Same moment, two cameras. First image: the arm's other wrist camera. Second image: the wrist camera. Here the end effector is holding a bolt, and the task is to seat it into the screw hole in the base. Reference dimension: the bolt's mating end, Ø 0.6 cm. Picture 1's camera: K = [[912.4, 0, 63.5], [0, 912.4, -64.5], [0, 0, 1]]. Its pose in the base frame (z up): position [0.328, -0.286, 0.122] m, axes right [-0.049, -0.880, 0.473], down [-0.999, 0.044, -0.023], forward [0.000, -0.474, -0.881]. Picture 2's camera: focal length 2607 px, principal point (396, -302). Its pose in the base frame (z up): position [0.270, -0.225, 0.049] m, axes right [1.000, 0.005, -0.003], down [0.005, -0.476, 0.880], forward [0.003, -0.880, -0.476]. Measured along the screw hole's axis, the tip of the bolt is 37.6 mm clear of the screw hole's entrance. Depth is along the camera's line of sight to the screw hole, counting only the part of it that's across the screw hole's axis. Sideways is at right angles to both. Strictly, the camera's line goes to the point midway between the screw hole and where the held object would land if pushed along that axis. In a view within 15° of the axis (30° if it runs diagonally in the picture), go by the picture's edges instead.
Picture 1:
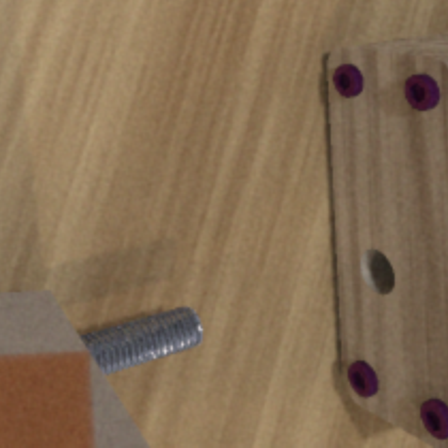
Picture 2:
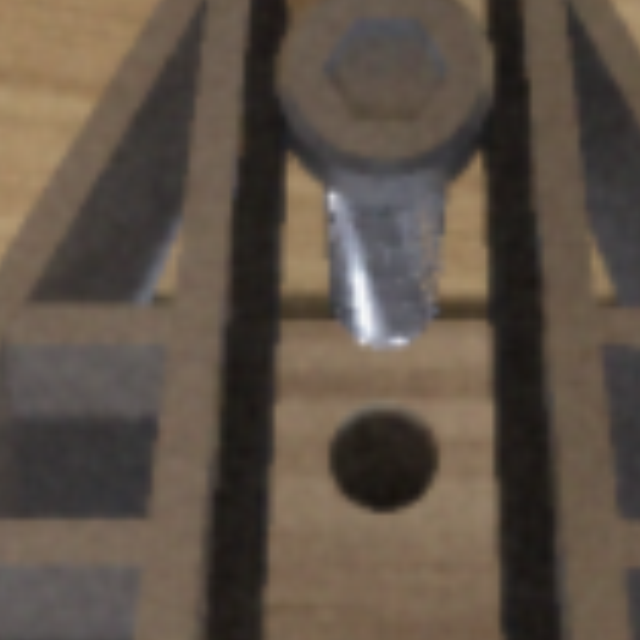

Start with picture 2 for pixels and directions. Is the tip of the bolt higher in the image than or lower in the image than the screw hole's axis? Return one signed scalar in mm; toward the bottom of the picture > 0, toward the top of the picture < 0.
-1
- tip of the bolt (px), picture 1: (191, 325)
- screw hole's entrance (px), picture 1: (377, 271)
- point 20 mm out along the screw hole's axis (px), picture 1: (285, 299)
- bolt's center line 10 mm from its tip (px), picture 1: (134, 342)
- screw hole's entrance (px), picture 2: (383, 456)
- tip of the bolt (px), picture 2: (384, 295)
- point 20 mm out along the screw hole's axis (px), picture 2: (384, 384)
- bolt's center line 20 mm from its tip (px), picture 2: (385, 179)
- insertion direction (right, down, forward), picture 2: [-0.01, 0.48, 0.88]
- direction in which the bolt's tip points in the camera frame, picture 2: [-0.01, 0.48, 0.88]
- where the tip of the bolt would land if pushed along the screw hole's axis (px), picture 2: (383, 446)
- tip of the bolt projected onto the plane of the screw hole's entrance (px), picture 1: (374, 270)

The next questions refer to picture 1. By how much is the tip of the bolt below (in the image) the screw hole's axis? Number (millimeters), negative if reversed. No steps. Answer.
0
